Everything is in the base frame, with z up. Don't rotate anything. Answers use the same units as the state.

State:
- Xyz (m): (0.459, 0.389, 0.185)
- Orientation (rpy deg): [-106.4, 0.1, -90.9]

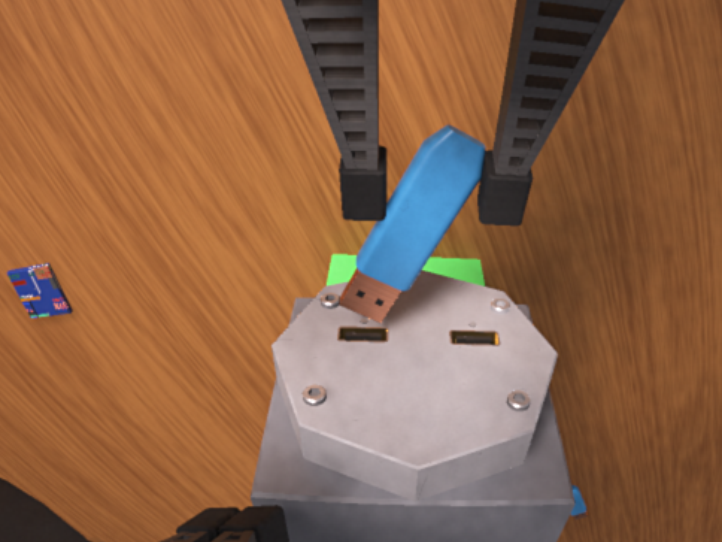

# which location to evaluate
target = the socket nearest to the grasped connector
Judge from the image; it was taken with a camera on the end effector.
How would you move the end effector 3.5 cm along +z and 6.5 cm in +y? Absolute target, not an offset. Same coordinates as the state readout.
(0.459, 0.454, 0.220)
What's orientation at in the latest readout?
[-106.4, 0.1, -90.9]
